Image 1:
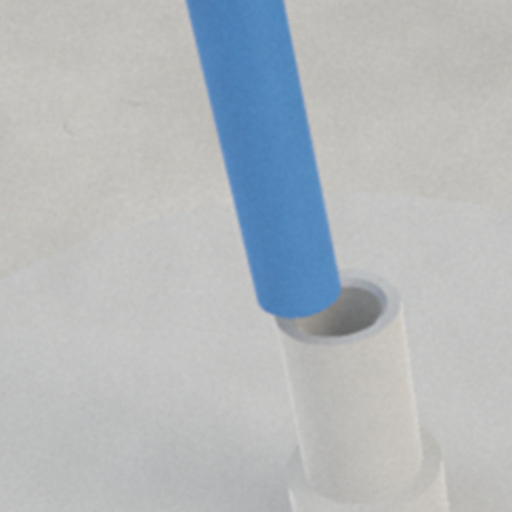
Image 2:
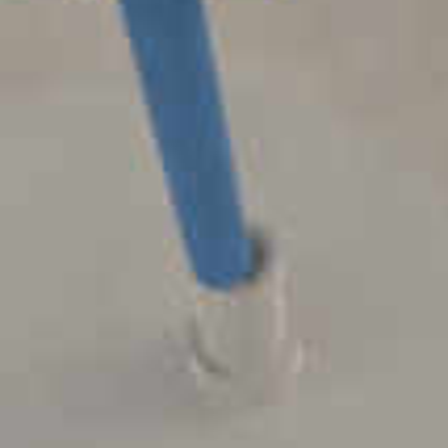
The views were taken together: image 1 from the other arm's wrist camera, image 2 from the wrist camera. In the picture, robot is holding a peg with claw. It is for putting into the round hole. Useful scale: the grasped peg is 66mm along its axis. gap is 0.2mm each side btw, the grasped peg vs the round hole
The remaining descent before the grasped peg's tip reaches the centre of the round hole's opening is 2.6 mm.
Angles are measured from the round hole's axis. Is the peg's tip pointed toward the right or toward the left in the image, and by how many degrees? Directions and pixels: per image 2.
Toward the right, 3°
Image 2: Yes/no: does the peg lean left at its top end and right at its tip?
yes
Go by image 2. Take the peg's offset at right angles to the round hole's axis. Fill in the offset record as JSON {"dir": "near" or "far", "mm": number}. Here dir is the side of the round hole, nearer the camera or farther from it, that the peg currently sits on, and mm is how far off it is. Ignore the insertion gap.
{"dir": "near", "mm": 3}
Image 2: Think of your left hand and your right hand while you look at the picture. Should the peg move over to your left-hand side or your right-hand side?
It should move over to the right-hand side.
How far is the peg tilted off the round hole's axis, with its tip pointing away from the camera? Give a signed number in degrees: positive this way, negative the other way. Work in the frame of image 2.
0
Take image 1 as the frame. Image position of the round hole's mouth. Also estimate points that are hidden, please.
(337, 306)
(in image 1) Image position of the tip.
(300, 297)
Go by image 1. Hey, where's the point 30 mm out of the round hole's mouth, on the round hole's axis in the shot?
(291, 31)
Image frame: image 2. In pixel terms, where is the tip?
(221, 264)
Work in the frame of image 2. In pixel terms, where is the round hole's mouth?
(233, 254)
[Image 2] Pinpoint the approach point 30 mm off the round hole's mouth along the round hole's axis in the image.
(214, 102)
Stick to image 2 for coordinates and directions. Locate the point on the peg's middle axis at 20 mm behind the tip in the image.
(199, 167)
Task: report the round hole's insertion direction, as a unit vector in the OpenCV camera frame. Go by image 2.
[0.00, 0.44, 0.90]
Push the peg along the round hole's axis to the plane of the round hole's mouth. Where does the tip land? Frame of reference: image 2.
(222, 275)
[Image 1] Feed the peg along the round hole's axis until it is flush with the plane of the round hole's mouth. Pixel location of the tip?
(304, 318)
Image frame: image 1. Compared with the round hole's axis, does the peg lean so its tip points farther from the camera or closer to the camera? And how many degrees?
2° closer
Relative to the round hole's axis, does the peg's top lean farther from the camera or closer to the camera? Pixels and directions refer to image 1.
Farther
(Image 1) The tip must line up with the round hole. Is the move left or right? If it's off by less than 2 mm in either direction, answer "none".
Right
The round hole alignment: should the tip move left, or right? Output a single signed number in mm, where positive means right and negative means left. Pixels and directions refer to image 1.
3
